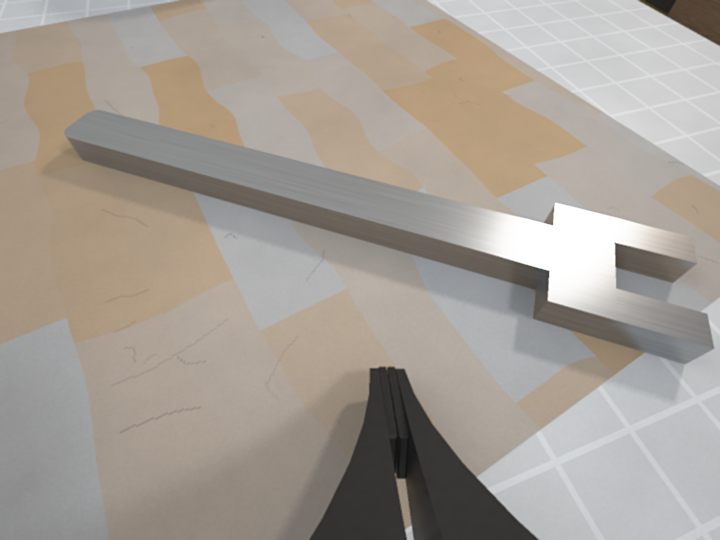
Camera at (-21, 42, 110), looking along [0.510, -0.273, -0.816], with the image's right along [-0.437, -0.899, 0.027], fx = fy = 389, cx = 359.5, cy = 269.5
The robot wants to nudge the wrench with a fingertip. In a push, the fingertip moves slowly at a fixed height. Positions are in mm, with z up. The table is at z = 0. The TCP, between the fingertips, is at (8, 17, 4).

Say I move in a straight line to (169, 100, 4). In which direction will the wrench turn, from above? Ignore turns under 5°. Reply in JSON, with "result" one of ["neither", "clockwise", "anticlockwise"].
{"result": "neither"}

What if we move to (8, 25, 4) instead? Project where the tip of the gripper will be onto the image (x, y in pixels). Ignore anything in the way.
(358, 396)

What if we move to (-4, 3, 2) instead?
(446, 404)

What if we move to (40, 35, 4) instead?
(282, 316)
